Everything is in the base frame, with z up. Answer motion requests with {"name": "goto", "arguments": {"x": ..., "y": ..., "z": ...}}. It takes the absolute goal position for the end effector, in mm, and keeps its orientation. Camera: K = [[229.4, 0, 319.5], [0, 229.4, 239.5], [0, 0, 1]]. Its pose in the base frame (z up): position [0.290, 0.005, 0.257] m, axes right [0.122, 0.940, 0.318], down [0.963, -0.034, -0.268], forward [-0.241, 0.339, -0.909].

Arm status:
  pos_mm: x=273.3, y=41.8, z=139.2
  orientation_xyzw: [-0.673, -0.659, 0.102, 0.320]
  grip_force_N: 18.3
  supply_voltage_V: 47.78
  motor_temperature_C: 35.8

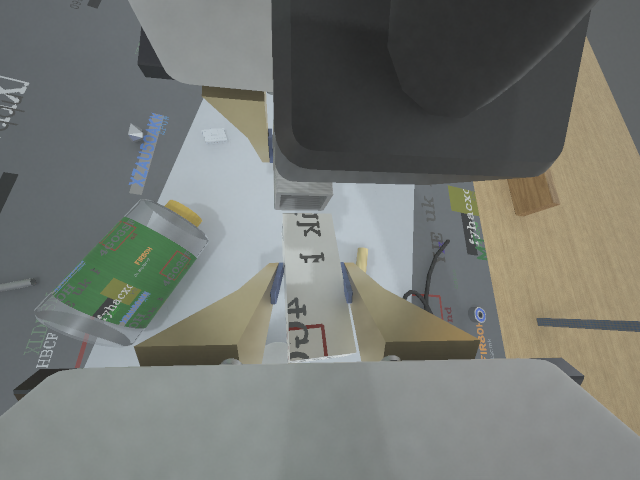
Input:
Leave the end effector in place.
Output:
{"name": "goto", "arguments": {"x": 273.3, "y": 41.8, "z": 139.2}}
